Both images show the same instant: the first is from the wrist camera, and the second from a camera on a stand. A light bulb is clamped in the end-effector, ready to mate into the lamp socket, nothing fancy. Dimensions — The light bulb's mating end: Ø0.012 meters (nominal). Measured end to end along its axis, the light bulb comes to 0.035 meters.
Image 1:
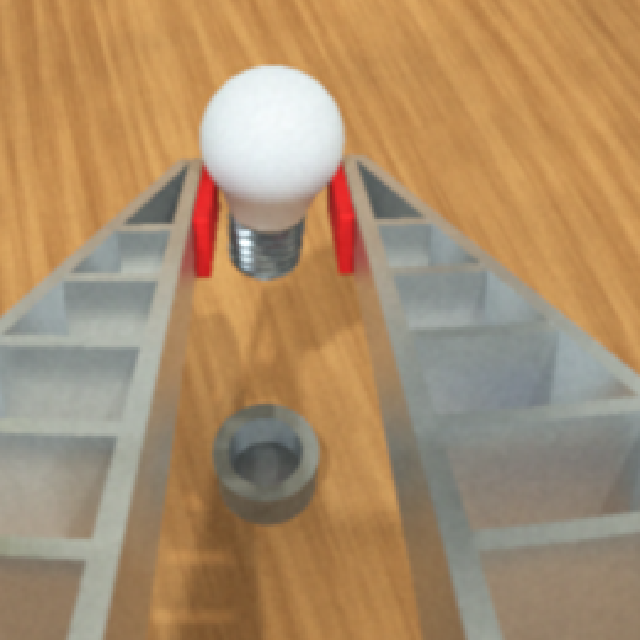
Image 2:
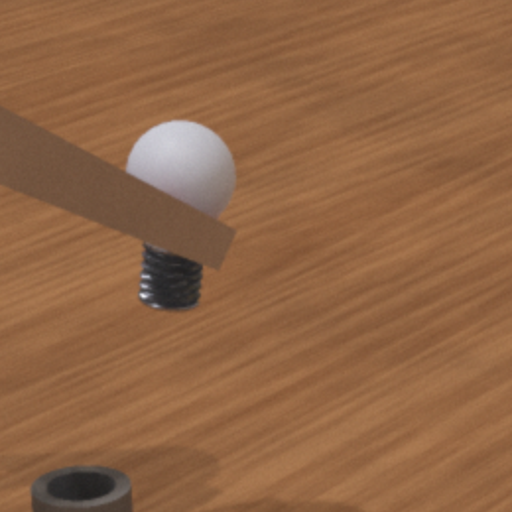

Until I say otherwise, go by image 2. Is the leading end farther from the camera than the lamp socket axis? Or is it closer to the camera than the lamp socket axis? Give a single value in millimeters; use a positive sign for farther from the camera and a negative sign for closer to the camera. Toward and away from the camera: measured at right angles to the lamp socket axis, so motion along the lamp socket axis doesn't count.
10.2
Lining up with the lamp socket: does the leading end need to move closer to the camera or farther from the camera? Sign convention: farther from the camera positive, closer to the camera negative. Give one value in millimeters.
-10.2
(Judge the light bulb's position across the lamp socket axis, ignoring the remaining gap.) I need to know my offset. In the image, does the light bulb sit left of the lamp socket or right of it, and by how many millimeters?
Right of it, 18.5 mm
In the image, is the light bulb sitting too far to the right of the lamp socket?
Yes
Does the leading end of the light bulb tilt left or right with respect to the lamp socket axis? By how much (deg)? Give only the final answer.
8° left
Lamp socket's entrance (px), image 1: (265, 451)
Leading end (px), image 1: (264, 253)
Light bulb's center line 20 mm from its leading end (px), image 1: (270, 163)
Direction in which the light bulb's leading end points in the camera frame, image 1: [-0.05, 0.75, 0.66]
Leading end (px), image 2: (168, 301)
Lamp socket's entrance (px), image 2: (81, 486)
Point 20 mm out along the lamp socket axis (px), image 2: (74, 389)
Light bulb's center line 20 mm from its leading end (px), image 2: (178, 201)
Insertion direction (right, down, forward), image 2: [-0.02, 0.90, 0.43]
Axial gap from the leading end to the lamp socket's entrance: 32.7 mm
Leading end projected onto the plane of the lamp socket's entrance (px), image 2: (176, 458)
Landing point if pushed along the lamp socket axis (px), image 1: (268, 347)
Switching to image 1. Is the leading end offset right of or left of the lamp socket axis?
Right
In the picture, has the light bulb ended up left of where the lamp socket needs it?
No
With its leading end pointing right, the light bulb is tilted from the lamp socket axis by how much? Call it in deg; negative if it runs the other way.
-4
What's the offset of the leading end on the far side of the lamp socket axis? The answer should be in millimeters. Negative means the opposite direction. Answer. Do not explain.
21.0
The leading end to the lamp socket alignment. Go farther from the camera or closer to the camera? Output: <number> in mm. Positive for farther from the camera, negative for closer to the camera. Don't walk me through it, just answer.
-21.0
